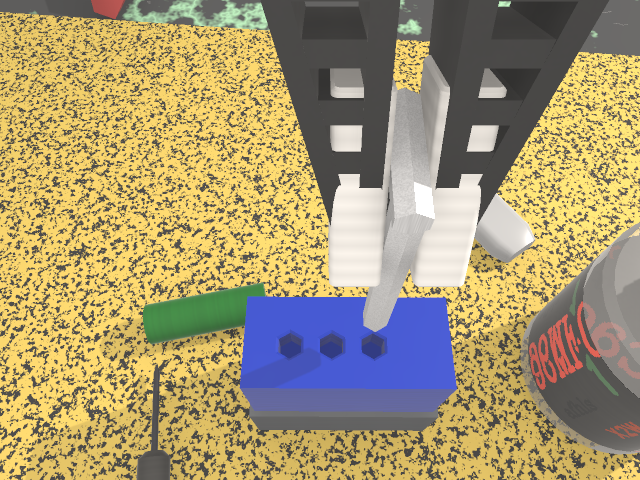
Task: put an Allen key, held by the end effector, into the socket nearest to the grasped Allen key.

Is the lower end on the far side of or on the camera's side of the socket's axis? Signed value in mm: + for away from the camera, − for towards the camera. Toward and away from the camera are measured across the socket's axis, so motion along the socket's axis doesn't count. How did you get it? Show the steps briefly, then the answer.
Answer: Lower end at (374, 319), socket at (373, 345)
Gap along the axis ≈ 11.1 mm
Pushed straight in, it lands at (370, 335)
Its miss has a component of 9.0 px away from the camera
Scale that way ≈ 3.9 px/mm
Offset = 9.0 / 3.9 = 2.3 mm
Answer: 2.3
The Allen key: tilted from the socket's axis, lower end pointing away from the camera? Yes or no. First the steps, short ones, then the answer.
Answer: If it were straight, the Allen key would be seen about 21° from end-on
It's seen about 18° from end-on
Its top leans 21 - 18 = 3° towards the camera, so its lower end points away from the camera
Answer: Yes
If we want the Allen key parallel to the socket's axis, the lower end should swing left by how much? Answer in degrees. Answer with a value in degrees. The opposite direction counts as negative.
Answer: -1
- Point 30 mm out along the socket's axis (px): (386, 298)
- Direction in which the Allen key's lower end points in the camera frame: [0.00, 0.45, 0.89]
